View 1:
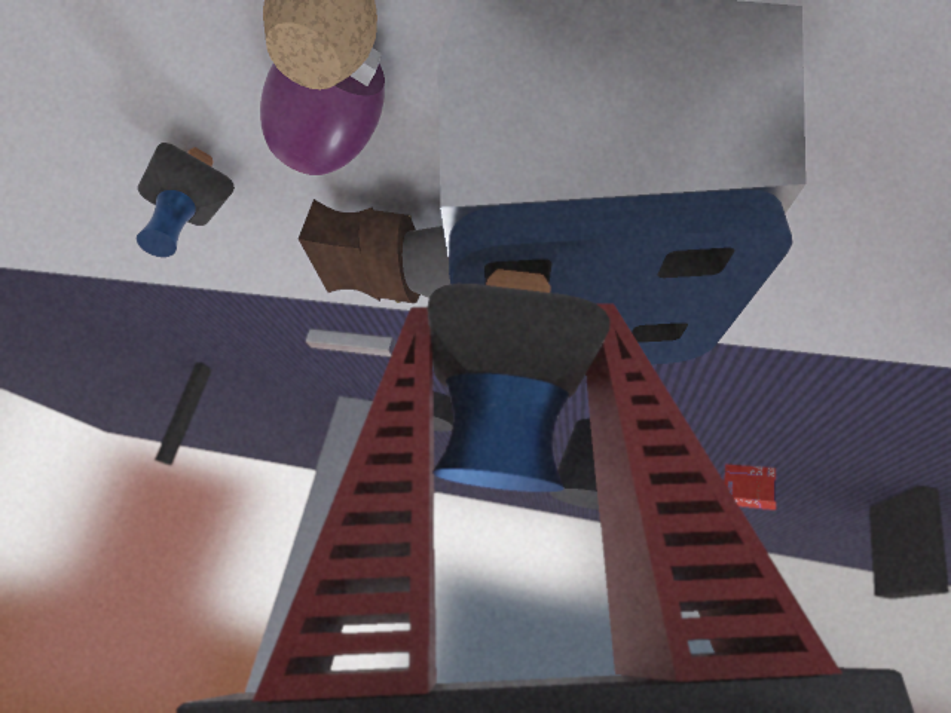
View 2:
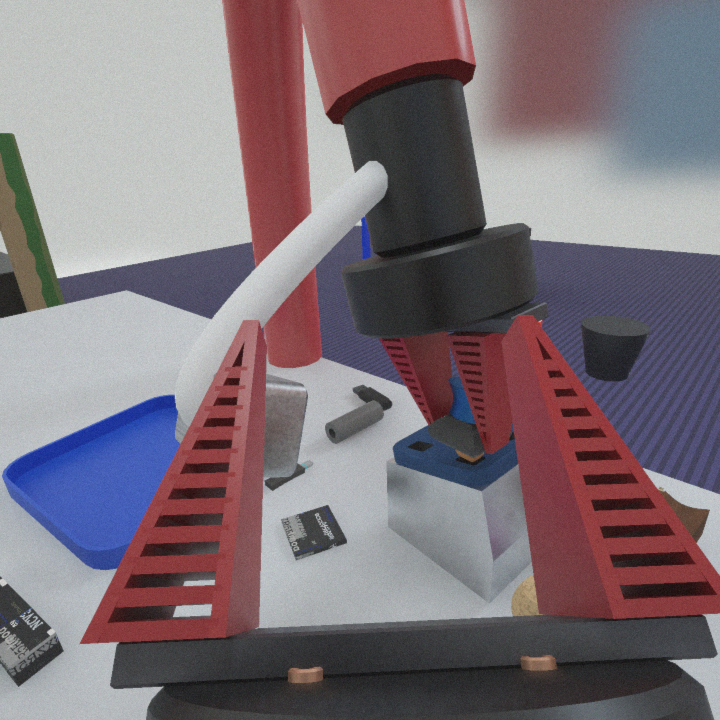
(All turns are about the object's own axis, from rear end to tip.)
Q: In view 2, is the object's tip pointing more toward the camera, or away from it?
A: away
